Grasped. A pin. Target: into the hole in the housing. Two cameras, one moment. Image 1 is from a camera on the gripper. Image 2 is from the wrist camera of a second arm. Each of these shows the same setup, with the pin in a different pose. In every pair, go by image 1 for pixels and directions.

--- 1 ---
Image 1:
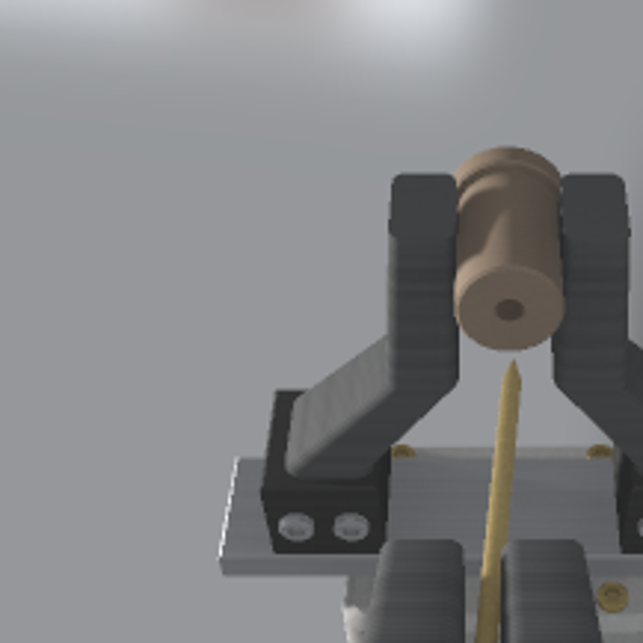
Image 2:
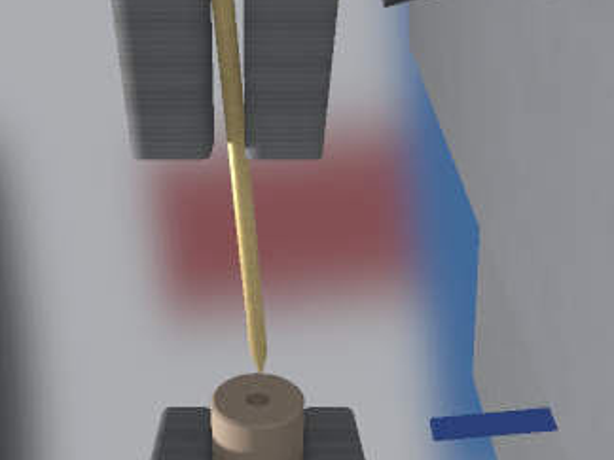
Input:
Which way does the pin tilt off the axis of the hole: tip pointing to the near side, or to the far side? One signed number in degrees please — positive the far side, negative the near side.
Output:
-2

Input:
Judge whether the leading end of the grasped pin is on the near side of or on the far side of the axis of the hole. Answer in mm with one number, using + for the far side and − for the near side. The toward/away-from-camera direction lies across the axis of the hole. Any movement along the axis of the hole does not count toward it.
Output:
2.6

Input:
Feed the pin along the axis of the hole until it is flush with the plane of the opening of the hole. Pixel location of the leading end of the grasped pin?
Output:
(512, 328)

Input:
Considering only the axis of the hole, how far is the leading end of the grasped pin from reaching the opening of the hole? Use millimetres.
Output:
5.7 mm

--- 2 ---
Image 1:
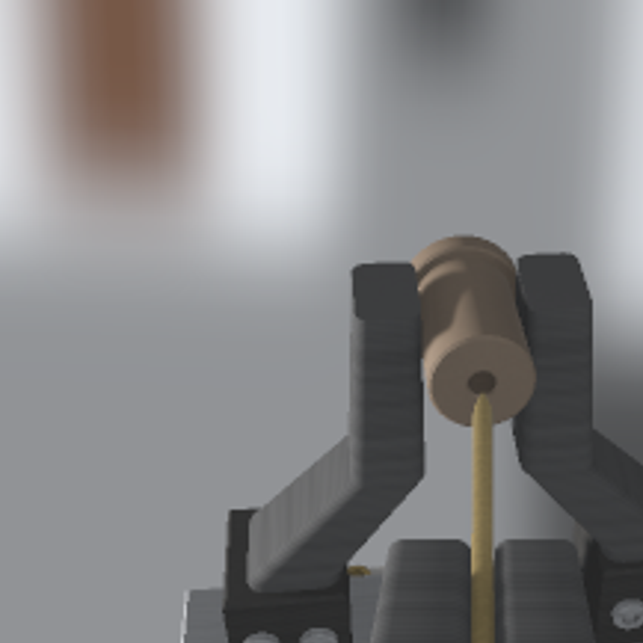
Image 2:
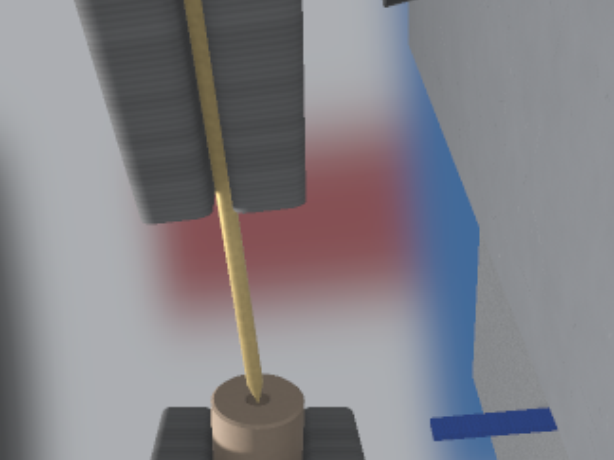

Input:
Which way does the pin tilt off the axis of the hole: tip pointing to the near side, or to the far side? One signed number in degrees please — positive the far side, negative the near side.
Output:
-1

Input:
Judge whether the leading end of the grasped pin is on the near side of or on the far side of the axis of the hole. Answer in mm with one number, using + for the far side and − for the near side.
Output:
1.2

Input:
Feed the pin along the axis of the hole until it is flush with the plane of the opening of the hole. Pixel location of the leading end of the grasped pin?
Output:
(482, 392)

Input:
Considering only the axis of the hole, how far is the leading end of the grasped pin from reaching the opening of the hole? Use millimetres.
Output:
0.2 mm
